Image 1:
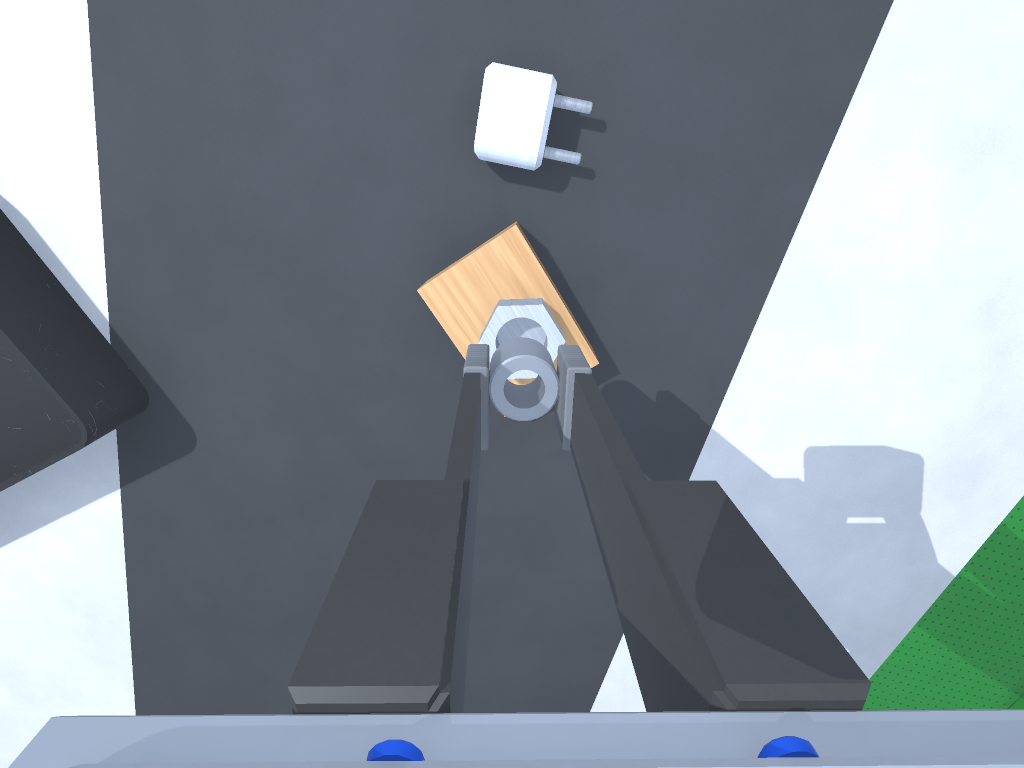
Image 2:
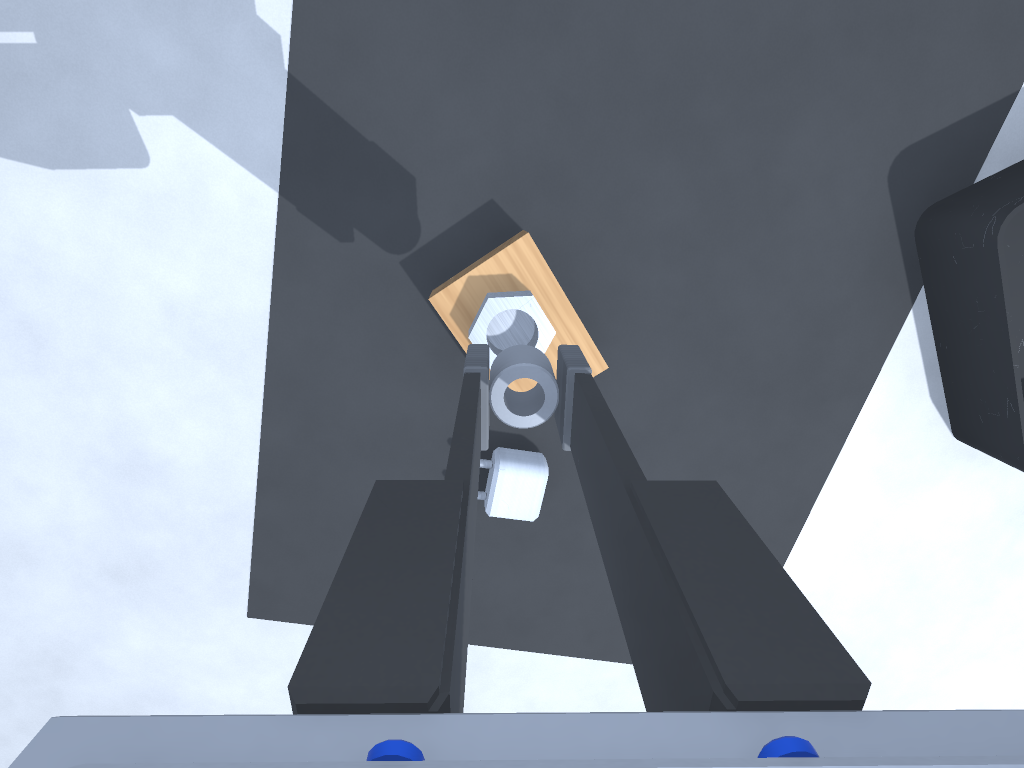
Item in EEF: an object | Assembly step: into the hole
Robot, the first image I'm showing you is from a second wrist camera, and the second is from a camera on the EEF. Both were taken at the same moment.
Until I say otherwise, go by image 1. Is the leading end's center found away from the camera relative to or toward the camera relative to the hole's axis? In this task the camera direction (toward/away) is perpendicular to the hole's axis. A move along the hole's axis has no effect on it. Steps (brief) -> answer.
Image 1: leading end at (521, 367), hole at (521, 342)
Image 2: leading end at (521, 374), hole at (512, 335)
Let g be the gap along the axis, d the offset away from image 1's camera, and s the offset to the right in image 1
s ≈ 0.1 mm
In image 1 it looks 8.5 mm out along the axis: 0.28 g + 0.96 d = 8.5
In image 2 it looks 14.0 mm out along the axis: 0.25 g - 0.92 d - 0.28 s = 14.0
Solving: g = 42.8 mm, d = -3.6 mm
Final answer: toward
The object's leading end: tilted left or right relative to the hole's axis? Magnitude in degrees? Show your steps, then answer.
Leading end at (521, 367)
20 mm back along its center line: (524, 388)
If it were straight, that would be at (521, 389)
The difference has a component of 3.1 px right
At about 3.26 px/mm, that's 3.1 / 3.26 = 1.0 mm
Its rear end leans asin(1.0 / 20) = 3° that way, so its leading end points left
Final answer: 3 degrees left
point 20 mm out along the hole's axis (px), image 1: (521, 357)
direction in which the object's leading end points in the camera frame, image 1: [-0.02, -0.36, 0.93]
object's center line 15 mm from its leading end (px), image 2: (523, 390)
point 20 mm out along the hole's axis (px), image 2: (516, 347)
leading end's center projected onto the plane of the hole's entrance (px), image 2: (512, 343)
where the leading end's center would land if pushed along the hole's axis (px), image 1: (521, 334)
